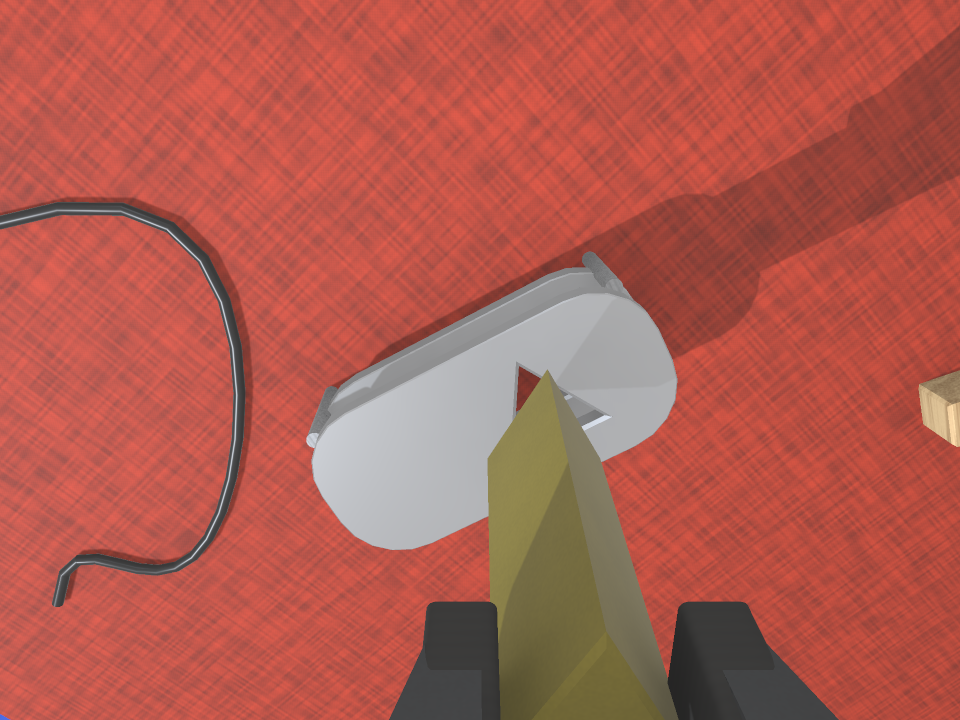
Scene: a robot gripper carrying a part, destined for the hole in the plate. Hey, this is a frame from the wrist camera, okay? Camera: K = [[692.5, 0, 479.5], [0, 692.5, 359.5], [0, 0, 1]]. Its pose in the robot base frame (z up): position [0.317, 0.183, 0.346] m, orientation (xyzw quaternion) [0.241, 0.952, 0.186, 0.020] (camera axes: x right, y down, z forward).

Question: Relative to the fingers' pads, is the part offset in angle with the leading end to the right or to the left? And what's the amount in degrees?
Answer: 0 deg

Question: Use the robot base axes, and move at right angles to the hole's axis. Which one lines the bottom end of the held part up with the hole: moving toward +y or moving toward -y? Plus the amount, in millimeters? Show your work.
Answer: Move to the right ≈ 1.3 mm, along [-0.98, 0.18, 0.00]
Move further from the camera ≈ 7.2 mm, along [0.18, 0.98, 0.00]
y: 1.3 × 0.18 + 7.2 × 0.98 = 7.3 mm
Answer: 7.3 mm +y

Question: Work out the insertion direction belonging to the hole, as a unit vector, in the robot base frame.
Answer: [0.00, 0.00, -1.00]

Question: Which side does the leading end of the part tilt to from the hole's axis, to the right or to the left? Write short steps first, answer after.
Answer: Leading end at (544, 427)
50 mm back along its center line: (567, 555)
If it were straight, that would be at (581, 549)
The difference has a component of 15.1 px to the left
At about 5.35 px/mm, that's 15.1 / 5.35 = 2.8 mm
Its tail end leans asin(2.8 / 50) = 3° that way, so its leading end points to the right
Answer: Right

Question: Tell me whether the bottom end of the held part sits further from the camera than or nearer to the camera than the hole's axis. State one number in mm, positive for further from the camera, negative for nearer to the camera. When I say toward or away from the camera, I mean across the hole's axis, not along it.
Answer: -7.2

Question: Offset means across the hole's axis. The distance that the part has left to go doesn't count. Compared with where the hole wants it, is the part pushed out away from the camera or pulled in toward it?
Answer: Pulled in

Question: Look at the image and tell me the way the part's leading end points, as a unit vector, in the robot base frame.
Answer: [-0.06, 0.00, -1.00]

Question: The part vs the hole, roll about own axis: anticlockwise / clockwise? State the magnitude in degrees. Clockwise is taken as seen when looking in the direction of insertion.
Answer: 28 deg clockwise

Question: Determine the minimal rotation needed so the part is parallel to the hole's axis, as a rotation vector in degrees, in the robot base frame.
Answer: [0, -3, 0]

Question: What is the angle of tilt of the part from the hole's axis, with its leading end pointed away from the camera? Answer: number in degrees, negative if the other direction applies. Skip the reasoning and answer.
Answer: -1
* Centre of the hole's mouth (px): (546, 416)
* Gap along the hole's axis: 20.0 mm
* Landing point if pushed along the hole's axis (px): (534, 395)
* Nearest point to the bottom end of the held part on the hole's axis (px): (557, 450)
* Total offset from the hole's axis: 7.3 mm
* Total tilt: 3 deg
